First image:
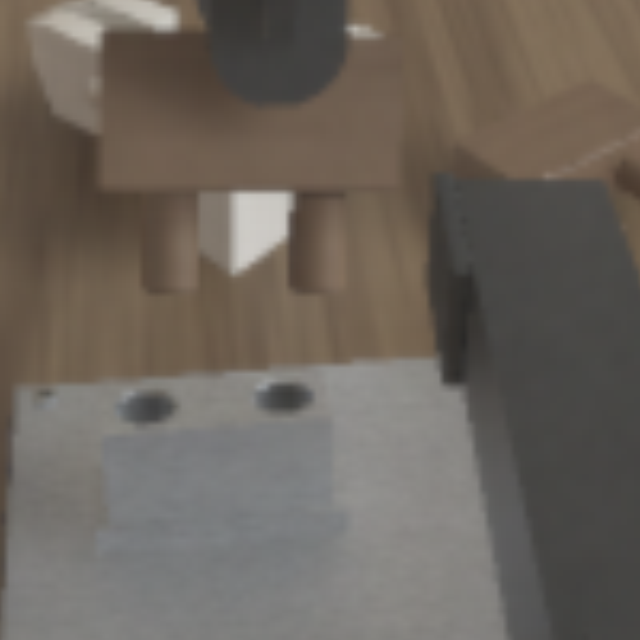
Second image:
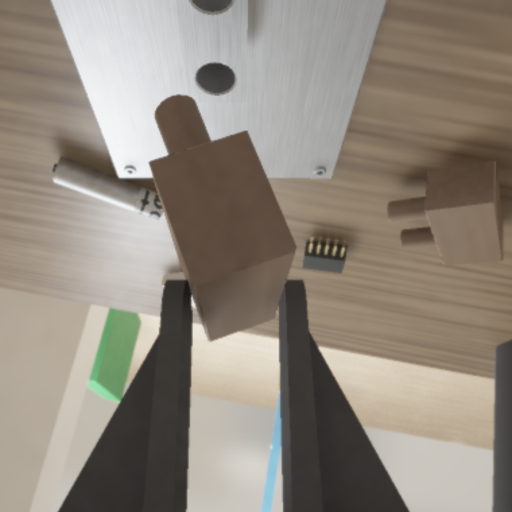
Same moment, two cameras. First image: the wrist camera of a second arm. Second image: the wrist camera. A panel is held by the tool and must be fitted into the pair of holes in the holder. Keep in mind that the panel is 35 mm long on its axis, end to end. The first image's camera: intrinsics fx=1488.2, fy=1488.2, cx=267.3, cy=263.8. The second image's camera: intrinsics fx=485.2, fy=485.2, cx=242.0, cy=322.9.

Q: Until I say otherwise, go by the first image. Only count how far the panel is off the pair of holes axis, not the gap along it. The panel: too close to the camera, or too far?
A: Too close

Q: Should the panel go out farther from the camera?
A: Yes

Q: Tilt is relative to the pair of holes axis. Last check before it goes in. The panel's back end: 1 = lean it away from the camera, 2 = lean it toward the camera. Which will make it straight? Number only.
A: 2

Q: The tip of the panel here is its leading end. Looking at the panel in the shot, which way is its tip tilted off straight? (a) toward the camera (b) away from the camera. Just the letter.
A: a
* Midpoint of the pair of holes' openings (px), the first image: x=214, y=401
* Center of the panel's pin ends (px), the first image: x=243, y=292
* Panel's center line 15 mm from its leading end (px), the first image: x=245, y=181
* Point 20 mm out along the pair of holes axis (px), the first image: x=209, y=280
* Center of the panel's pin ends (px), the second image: x=180, y=143
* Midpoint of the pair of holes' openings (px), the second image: x=213, y=39
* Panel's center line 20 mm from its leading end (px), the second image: x=215, y=233
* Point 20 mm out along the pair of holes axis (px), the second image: x=211, y=122
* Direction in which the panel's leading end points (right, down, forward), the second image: [-0.35, -0.91, 0.22]
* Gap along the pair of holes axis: 21 mm
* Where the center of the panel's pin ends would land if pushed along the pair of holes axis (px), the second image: x=184, y=57
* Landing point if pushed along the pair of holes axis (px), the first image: x=247, y=422

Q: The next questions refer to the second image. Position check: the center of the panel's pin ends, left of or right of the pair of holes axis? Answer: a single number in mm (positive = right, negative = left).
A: -6

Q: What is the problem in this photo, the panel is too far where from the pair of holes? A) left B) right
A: A
